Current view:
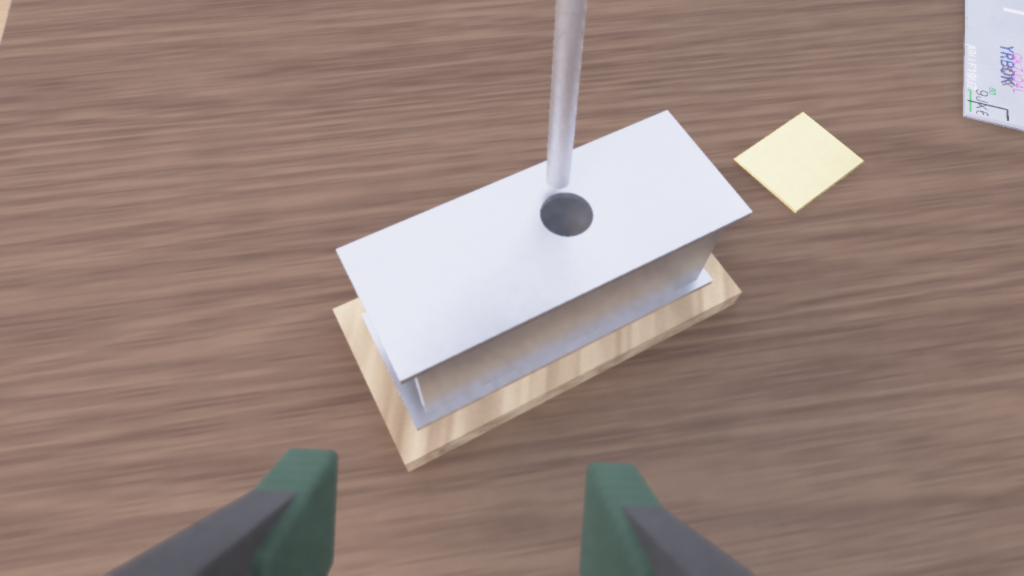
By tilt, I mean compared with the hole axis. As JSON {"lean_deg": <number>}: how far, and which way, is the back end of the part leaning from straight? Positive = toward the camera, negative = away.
{"lean_deg": -8}
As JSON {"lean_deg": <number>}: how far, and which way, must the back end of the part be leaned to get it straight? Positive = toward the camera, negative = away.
{"lean_deg": 8}
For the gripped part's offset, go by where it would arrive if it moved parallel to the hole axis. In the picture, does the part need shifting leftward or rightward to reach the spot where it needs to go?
It needs shifting rightward.
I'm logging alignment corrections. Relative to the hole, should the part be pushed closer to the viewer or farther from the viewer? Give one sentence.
It should be pushed closer to the viewer.
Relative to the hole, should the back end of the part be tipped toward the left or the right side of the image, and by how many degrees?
Toward the right side, 2 degrees
